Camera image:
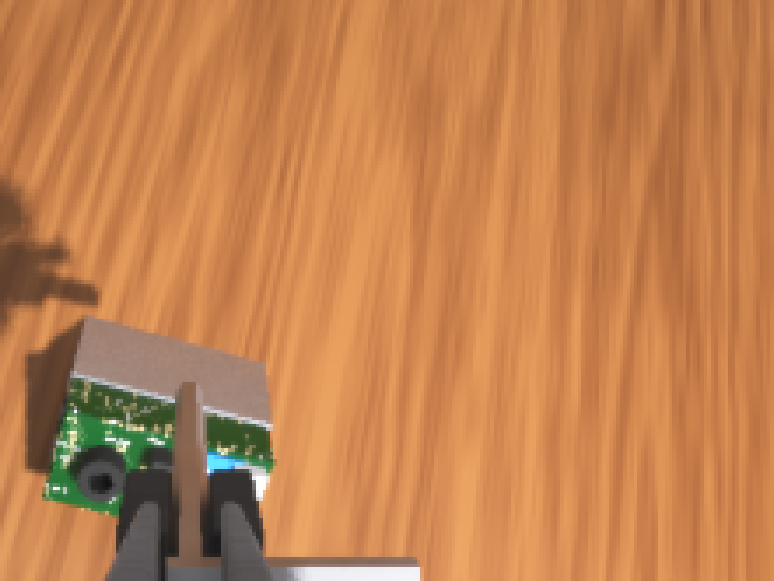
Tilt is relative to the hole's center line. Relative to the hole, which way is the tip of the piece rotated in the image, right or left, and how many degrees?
Right, 2 degrees

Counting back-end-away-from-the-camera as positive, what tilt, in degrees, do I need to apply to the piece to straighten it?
9 degrees

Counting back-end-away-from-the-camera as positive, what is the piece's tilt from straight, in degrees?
-9 degrees

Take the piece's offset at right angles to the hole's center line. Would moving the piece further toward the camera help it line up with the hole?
No

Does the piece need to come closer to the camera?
No.

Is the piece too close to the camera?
Yes.

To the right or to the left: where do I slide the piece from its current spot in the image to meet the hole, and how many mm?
To the left, 19 mm
